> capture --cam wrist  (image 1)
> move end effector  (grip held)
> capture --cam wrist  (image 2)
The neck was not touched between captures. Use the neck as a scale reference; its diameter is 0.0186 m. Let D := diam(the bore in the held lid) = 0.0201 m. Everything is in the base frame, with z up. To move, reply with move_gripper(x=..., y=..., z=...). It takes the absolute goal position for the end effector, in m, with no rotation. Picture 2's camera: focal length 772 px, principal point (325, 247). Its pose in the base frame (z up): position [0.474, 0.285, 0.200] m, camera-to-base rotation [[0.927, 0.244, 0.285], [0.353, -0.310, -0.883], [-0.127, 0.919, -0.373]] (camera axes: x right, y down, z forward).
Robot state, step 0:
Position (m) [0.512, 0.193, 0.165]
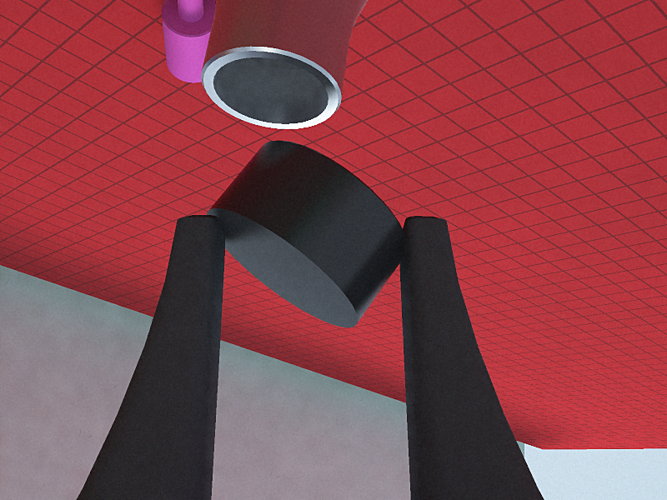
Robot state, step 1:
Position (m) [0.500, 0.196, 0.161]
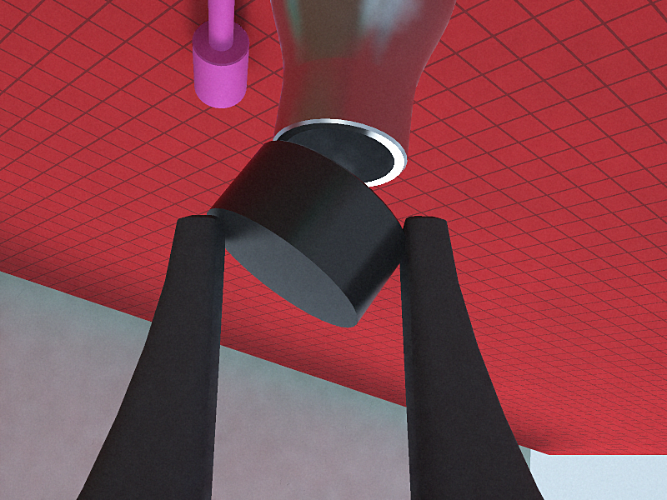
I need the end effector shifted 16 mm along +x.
move_gripper(x=0.516, y=0.196, z=0.161)

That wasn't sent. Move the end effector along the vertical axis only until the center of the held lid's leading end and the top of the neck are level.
move_gripper(x=0.500, y=0.196, z=0.154)

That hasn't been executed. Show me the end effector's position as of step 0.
[0.512, 0.193, 0.165]
